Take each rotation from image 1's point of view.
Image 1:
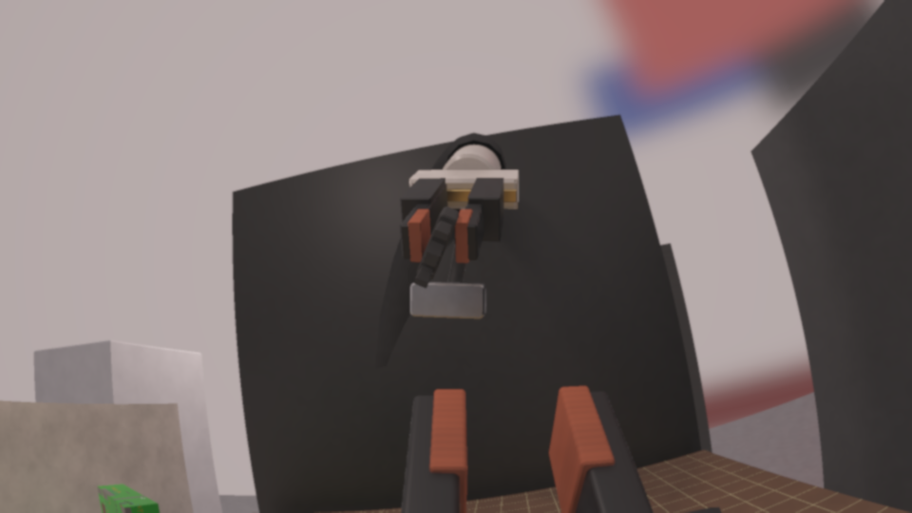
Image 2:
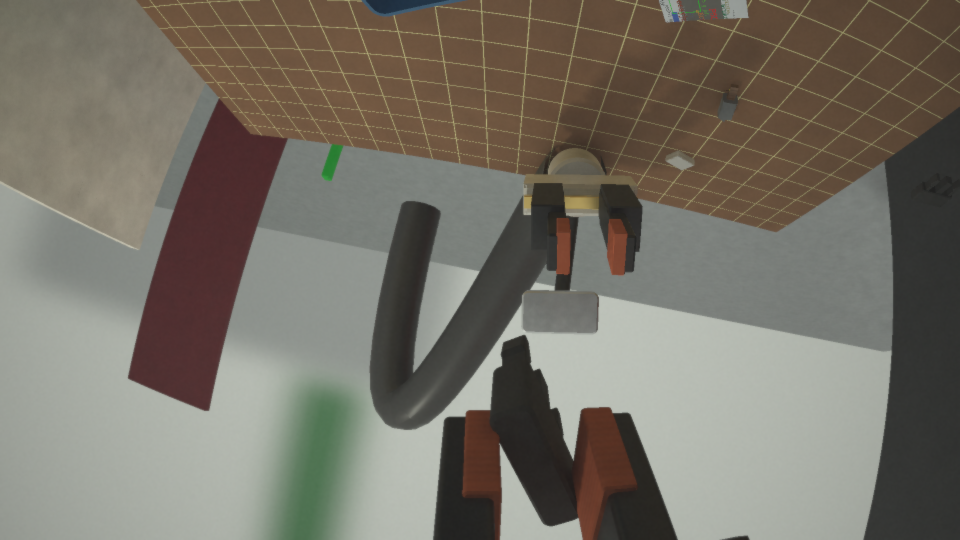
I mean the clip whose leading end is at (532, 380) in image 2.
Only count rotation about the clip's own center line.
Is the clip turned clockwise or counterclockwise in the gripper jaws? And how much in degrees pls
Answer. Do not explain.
Clockwise, 24 deg
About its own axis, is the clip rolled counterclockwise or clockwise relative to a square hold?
Clockwise
